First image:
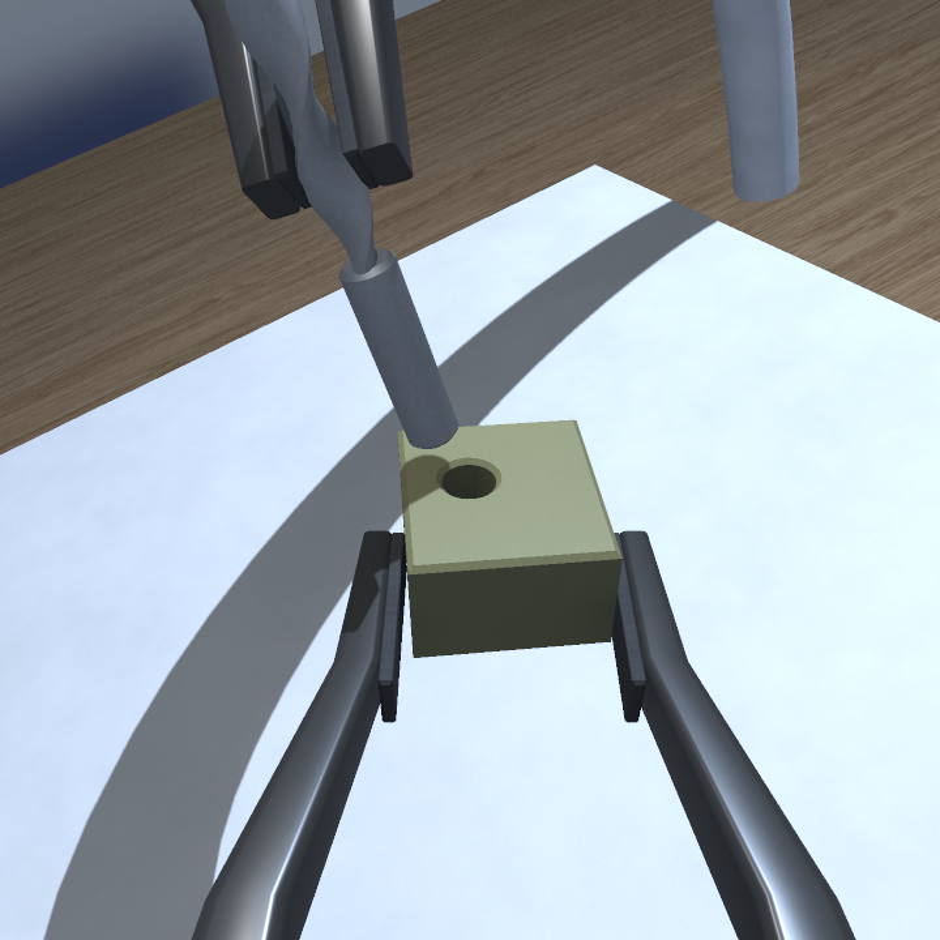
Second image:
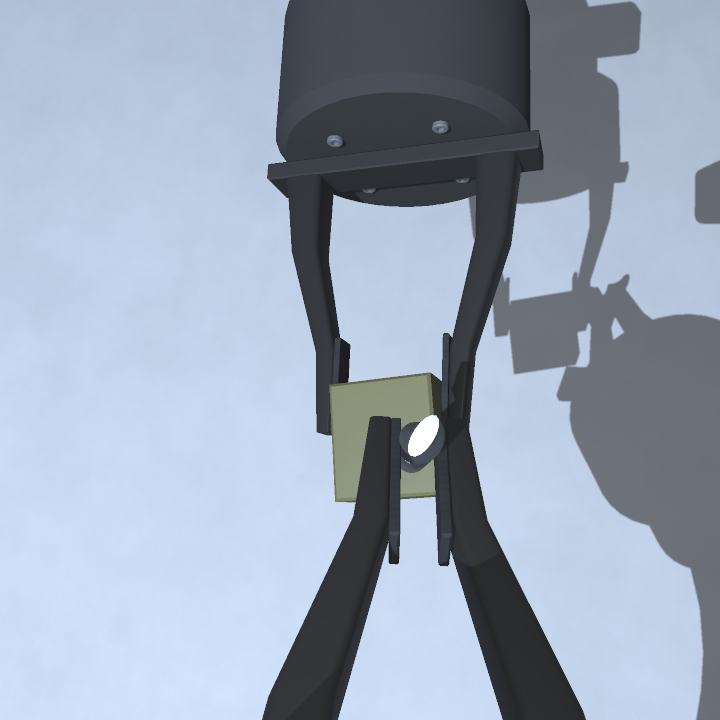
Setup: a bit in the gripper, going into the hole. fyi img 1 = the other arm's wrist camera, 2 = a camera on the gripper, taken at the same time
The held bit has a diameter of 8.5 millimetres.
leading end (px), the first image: (434, 435)
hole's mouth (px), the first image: (469, 477)
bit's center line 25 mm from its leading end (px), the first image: (380, 300)
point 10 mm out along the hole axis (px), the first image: (468, 426)
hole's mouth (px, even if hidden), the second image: (398, 444)
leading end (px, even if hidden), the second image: (411, 457)
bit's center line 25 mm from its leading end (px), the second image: (414, 451)
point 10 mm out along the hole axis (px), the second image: (388, 441)
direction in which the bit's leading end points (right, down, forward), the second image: [0.04, 0.19, 0.98]
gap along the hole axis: 5 mm
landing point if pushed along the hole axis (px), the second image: (416, 458)
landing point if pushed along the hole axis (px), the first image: (435, 462)
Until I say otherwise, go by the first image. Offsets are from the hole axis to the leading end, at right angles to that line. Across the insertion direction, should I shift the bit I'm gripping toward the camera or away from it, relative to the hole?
I should shift it toward the camera.
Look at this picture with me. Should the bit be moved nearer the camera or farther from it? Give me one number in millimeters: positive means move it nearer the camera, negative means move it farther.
+4 mm
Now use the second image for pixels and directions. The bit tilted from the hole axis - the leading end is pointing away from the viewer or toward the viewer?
away
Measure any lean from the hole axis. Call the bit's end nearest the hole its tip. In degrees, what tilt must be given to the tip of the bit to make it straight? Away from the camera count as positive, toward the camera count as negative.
-16°
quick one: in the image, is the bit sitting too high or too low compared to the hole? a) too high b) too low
b
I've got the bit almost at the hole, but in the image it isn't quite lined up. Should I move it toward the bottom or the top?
top
